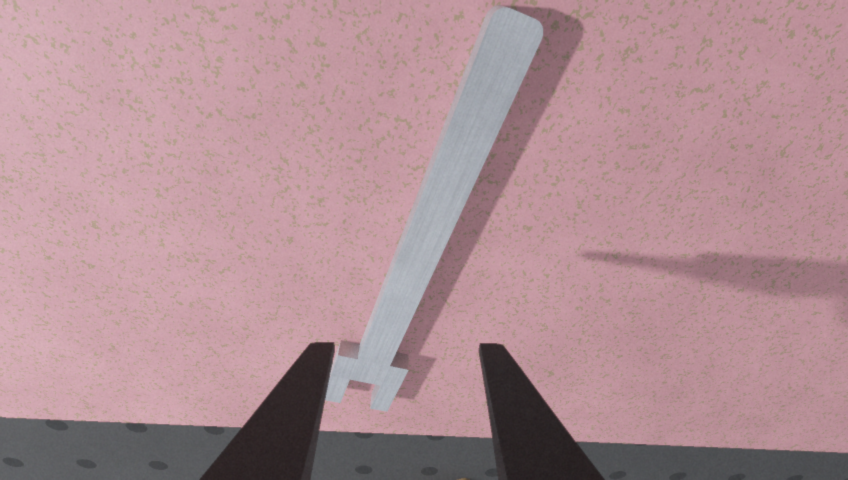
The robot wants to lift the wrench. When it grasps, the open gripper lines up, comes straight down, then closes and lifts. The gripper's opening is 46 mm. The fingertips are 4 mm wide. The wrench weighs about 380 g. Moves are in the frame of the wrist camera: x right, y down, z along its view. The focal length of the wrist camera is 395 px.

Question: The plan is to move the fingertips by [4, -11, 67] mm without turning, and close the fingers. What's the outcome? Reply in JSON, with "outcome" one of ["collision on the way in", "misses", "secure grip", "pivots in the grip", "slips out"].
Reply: {"outcome": "secure grip"}

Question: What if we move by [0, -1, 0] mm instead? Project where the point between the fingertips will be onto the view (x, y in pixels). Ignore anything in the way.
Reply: [407, 341]

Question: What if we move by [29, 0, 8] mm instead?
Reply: [492, 339]

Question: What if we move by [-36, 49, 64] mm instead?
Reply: [339, 413]

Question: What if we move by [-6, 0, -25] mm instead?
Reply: [381, 371]
